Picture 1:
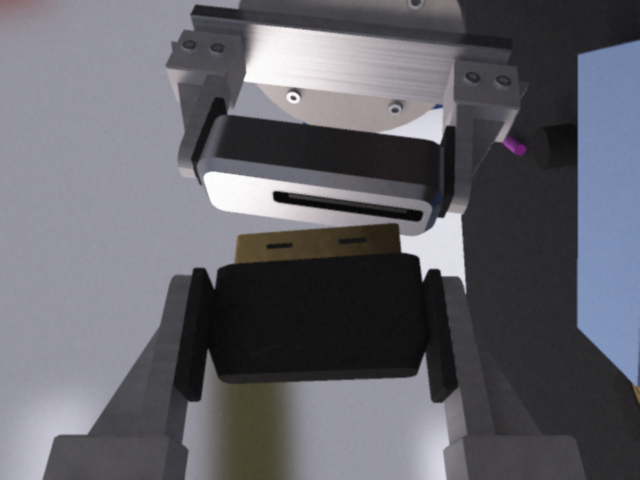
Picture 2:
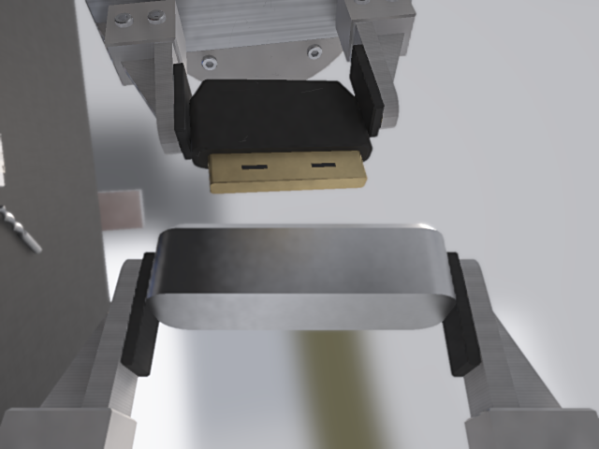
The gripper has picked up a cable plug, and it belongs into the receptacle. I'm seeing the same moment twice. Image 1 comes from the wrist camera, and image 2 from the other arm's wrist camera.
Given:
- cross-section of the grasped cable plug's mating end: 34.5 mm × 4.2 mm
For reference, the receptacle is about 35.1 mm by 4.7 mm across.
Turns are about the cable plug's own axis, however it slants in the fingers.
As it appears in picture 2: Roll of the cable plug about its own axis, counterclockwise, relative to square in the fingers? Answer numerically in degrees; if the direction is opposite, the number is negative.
-8
